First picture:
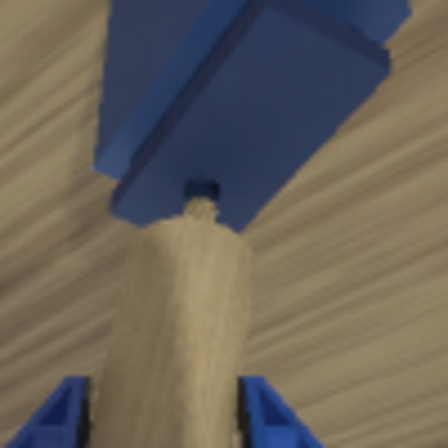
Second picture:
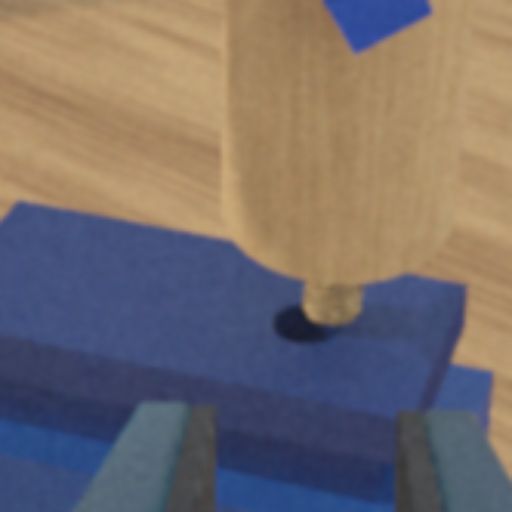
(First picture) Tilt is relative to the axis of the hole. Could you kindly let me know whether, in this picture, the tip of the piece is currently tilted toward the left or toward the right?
The tip is tilted toward the right.
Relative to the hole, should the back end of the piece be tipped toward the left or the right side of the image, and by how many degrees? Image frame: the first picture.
Toward the right side, 7 degrees
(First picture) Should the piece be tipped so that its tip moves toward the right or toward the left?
Its tip should move toward the left.
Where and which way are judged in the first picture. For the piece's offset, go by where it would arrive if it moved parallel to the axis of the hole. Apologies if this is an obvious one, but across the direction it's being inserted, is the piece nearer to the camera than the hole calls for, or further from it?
further
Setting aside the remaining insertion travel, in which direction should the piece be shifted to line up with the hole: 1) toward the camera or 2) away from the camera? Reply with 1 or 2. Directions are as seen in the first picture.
1
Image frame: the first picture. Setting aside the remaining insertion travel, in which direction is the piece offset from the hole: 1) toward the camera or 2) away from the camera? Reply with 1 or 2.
2
